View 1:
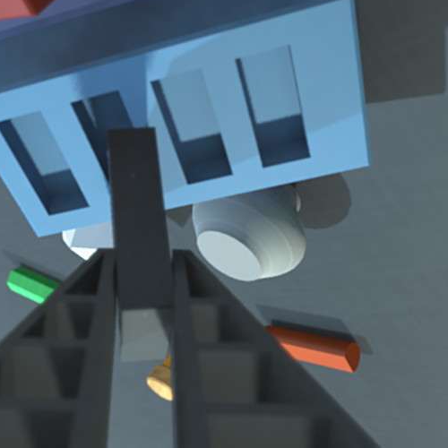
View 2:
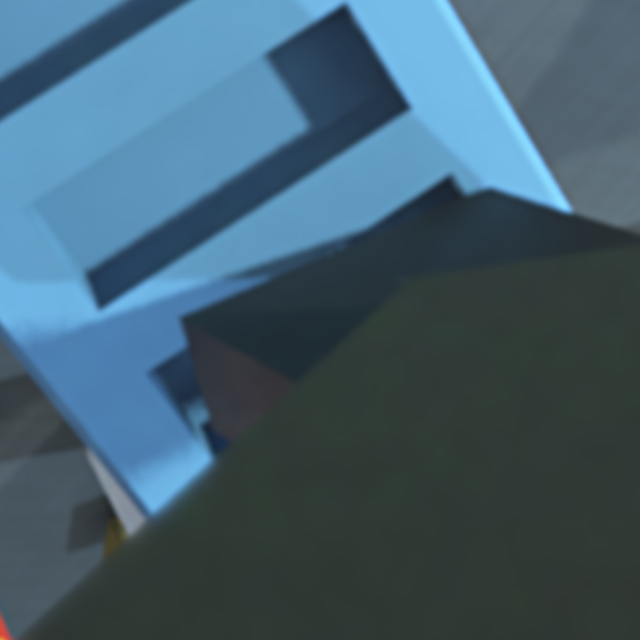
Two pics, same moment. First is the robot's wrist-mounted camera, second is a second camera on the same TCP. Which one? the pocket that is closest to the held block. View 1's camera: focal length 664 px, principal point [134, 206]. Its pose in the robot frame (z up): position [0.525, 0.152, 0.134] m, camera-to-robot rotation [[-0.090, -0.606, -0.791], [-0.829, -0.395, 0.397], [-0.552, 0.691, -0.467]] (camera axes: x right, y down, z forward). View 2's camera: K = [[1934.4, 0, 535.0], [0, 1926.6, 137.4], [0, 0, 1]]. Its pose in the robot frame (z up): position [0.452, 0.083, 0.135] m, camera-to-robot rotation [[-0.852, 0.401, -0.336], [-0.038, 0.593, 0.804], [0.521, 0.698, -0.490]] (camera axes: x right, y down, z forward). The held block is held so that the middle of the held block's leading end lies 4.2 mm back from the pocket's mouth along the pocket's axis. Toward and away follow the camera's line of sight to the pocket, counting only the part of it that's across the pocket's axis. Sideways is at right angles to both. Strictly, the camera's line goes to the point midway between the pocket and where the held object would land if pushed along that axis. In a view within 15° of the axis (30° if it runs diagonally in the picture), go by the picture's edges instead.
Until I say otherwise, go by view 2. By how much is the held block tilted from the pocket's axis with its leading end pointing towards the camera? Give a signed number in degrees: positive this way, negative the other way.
-2
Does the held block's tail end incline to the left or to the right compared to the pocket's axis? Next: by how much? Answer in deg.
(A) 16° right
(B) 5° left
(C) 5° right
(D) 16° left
A
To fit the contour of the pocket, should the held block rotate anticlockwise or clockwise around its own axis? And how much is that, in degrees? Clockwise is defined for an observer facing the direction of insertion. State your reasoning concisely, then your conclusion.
Across its leading end, its midline runs from [339, 248] to [368, 356]
Matched to the pocket, that would run from [323, 257] to [383, 346]
So it's rolled about 18° clockwise
Answer: Anticlockwise, 18°
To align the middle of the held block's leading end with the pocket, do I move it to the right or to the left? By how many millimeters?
Left, 2.1 mm
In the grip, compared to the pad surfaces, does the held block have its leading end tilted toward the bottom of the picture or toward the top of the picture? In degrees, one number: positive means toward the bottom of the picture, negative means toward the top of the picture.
6
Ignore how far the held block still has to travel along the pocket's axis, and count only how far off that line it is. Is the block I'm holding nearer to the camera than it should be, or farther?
It's nearer than it should be.
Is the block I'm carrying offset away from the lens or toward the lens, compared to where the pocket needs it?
It's offset toward the lens.
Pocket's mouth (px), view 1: [117, 149]
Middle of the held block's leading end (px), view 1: [130, 166]
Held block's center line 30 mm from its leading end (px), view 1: [142, 297]
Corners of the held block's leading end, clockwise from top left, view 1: [107, 128], [155, 125], [150, 199], [110, 202]
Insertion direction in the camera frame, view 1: [0.03, -0.69, 0.72]
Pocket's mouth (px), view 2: [333, 319]
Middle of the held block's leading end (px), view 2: [353, 302]
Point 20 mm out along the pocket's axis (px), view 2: [398, 433]
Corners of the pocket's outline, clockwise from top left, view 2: [145, 373], [452, 172], [512, 269], [215, 466]
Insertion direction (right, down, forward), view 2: [-0.32, -0.32, 0.89]
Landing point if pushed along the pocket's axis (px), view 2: [341, 282]
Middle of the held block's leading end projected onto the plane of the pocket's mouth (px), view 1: [131, 154]
